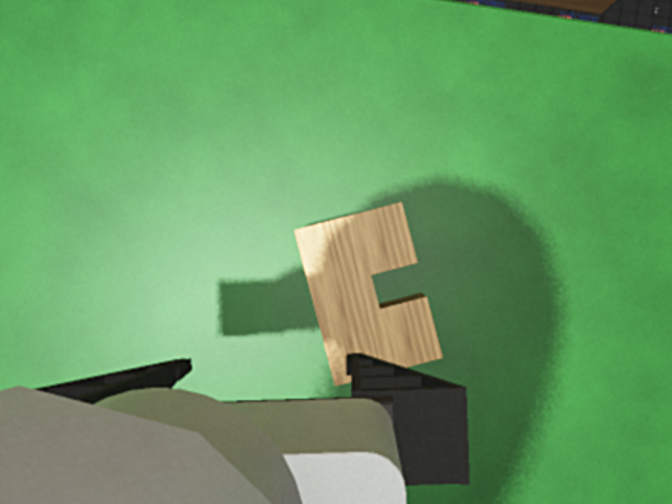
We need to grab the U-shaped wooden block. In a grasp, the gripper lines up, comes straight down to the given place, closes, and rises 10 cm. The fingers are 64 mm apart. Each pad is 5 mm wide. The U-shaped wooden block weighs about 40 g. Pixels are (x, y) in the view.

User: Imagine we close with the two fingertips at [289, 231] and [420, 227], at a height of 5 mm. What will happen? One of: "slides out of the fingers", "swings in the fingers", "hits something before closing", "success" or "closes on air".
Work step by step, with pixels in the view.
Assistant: Way in: clear.
The fingers overlap it by 14 mm from their tips.
Width at the pads: 52 mm
Once gripped, the pads press on it about 5° from head-on.
Weight: about 40 g
Center of mass: [364, 292], 31 mm horizontally from the middle of where it's gripped
The pads can hold that.
Answer: success
